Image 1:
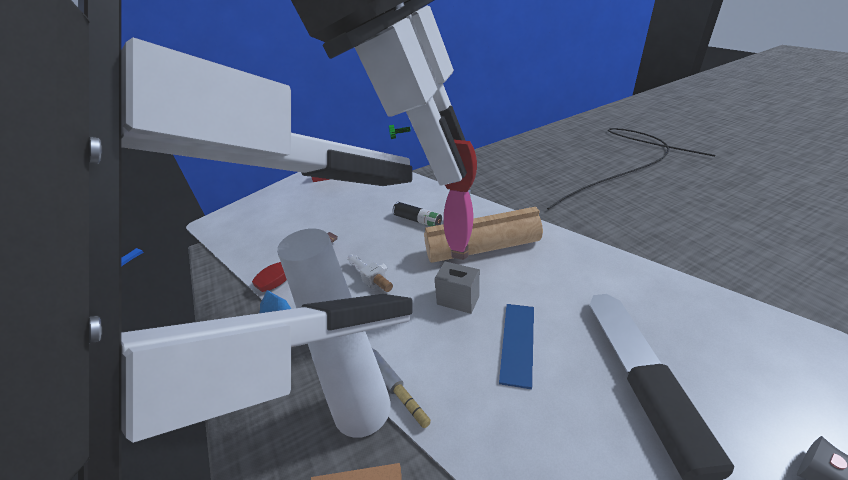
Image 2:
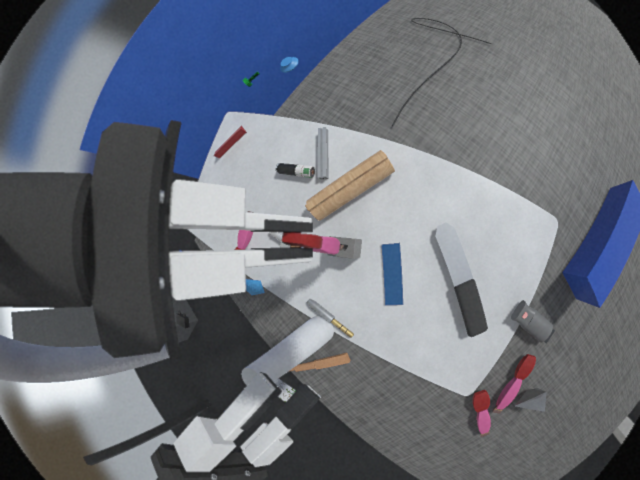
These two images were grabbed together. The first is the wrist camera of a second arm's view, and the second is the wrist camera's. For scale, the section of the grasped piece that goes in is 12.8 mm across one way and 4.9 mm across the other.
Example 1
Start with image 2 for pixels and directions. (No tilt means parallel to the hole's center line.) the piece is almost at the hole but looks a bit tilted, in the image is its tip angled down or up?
its tip is angled down.
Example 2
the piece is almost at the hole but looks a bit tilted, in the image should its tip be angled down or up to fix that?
its tip should be angled up.
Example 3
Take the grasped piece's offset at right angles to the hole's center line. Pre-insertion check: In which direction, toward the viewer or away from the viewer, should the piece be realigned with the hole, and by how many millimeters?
Away from the viewer, 1.6 mm
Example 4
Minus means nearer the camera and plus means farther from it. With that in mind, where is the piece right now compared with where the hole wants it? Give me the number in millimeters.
-1.6 mm
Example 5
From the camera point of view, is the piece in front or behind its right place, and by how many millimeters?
In front, 1.6 mm
